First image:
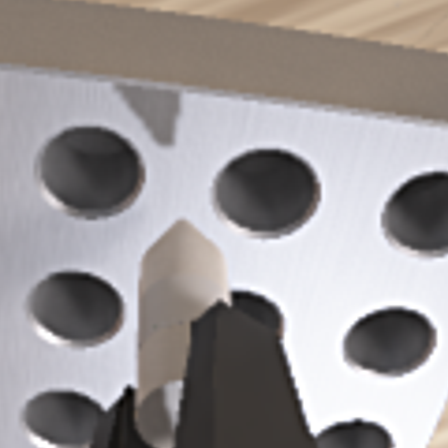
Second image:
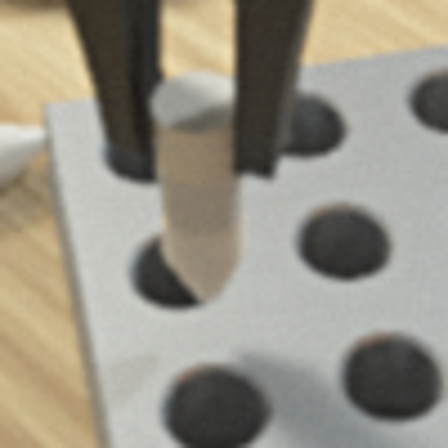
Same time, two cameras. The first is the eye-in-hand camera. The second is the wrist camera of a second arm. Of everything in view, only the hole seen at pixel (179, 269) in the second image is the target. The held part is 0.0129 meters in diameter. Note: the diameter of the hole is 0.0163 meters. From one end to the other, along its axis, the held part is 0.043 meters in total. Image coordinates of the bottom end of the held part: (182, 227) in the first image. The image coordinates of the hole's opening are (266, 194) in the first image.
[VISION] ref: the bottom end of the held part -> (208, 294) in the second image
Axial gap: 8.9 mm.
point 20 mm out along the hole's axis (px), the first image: (274, 268)
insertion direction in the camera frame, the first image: [0.00, -0.57, 0.82]
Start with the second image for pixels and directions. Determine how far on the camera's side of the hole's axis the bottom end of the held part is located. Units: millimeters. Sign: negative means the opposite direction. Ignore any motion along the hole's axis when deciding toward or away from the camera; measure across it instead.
+12.9
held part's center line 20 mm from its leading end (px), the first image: (184, 305)
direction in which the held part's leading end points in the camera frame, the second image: [0.03, 0.75, 0.66]
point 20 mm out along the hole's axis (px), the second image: (177, 188)
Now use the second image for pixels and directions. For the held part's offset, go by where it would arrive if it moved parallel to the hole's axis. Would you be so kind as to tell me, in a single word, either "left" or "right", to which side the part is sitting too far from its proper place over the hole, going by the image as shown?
right
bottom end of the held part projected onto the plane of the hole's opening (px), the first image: (182, 195)
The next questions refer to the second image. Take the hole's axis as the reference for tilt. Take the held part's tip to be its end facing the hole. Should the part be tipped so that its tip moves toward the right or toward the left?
Its tip should move toward the left.
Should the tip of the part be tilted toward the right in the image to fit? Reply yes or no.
no
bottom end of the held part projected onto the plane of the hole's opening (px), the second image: (208, 329)
